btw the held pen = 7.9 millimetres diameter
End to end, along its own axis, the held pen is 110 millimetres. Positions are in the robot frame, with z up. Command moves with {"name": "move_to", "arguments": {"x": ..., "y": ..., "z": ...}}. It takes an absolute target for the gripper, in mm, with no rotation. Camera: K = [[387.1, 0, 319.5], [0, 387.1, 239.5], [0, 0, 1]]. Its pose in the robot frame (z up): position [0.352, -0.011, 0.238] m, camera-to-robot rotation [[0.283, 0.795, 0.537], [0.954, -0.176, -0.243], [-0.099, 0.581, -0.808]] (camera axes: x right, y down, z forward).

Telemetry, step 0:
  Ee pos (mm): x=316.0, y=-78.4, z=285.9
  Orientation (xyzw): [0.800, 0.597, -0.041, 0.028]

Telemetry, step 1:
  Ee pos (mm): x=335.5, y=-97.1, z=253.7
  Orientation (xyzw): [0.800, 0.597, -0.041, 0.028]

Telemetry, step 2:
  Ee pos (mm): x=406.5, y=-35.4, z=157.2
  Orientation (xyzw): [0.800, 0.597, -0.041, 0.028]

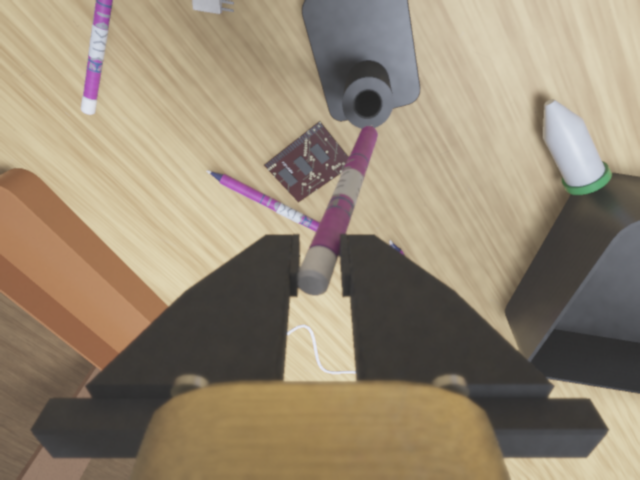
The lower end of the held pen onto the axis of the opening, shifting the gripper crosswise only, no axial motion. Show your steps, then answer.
Now at x=406.5, y=-35.4, z=157.2
Move by x=-5.5, y=-0.8, z=0.0
x: 406.5 - 5.5 = 401.0
y: -35.4 - 0.8 = -36.2
z: 157.2 + 0.0 = 157.2
Final answer: {"name": "move_to", "arguments": {"x": 401.0, "y": -36.2, "z": 157.2}}
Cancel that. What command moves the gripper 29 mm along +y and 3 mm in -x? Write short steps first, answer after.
Now at x=406.5, y=-35.4, z=157.2
Move by x=-3.0, y=29.0, z=0.0
x: 406.5 - 3.0 = 403.5
y: -35.4 + 29.0 = -6.4
z: 157.2 + 0.0 = 157.2
Final answer: {"name": "move_to", "arguments": {"x": 403.5, "y": -6.4, "z": 157.2}}
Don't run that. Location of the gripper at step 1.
x=335.5, y=-97.1, z=253.7
